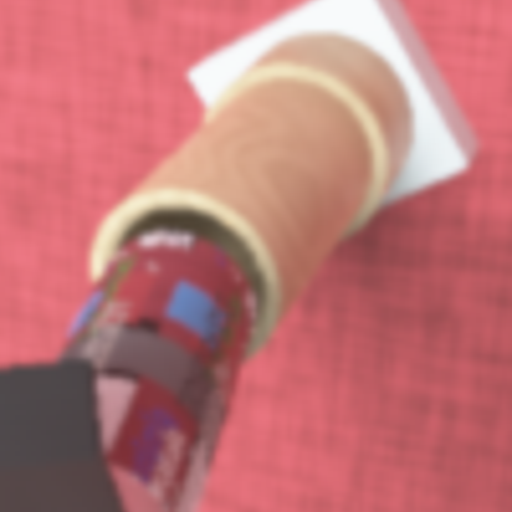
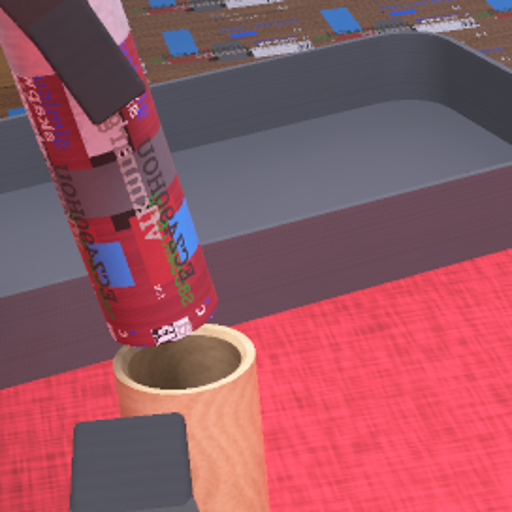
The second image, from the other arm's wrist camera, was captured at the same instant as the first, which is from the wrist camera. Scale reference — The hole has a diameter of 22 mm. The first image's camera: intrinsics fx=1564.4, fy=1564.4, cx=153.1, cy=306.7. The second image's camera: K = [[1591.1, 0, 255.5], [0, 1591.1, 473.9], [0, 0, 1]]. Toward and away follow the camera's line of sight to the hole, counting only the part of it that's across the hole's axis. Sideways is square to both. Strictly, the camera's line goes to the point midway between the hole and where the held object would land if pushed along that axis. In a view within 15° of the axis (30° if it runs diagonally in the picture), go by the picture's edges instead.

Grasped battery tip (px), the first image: (175, 306)
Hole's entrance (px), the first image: (184, 284)
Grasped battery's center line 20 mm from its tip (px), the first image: (144, 380)
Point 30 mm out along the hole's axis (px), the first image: (94, 389)
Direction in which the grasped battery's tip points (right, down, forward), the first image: [0.19, -0.44, 0.88]
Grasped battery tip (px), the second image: (164, 316)
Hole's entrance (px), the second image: (183, 357)
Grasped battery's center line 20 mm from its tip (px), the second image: (131, 223)
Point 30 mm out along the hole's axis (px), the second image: (166, 213)
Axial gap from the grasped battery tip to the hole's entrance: 11 mm
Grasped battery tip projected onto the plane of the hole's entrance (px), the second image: (170, 365)
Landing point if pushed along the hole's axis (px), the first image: (204, 271)
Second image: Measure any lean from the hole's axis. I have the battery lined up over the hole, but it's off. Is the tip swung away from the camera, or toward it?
Away from the camera.
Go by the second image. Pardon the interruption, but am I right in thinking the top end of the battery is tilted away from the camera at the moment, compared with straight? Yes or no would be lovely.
No
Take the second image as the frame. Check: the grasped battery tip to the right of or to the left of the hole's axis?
Left
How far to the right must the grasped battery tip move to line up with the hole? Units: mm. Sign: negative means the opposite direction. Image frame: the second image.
3
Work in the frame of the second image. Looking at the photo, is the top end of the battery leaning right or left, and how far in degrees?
Left, 11°
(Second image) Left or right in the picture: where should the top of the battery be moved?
Right
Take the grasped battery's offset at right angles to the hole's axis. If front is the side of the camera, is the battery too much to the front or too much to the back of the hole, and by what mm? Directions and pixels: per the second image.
Too much to the front, 3 mm.
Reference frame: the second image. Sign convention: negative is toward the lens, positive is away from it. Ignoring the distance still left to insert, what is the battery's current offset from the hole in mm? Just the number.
-3
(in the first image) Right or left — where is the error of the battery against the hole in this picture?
Right
